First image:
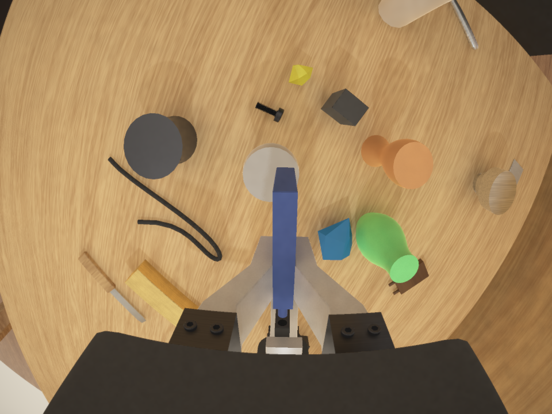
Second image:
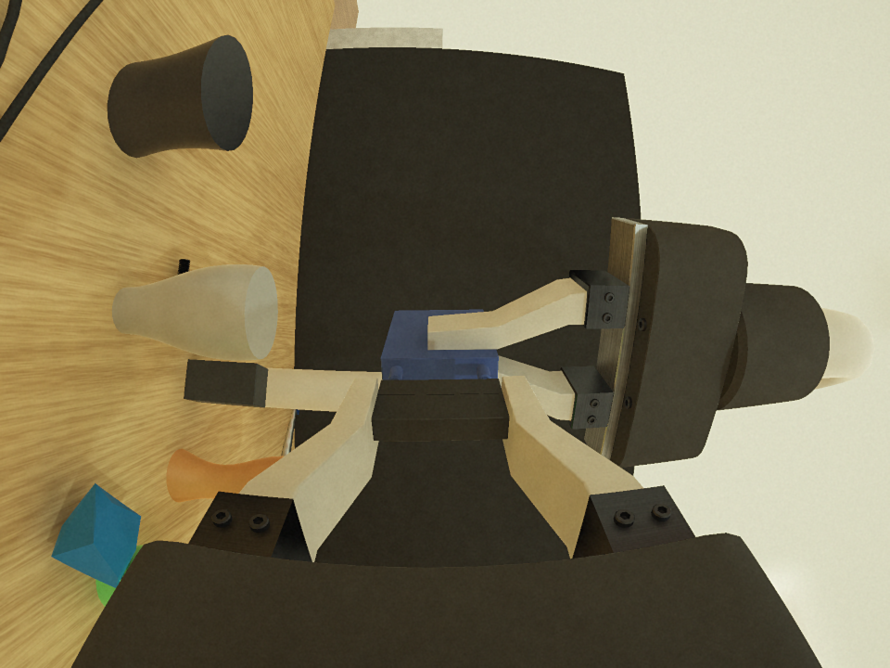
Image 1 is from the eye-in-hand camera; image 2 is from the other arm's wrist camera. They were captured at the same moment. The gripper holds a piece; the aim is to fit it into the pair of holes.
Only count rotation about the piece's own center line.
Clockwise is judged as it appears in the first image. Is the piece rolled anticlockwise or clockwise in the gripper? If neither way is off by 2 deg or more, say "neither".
neither
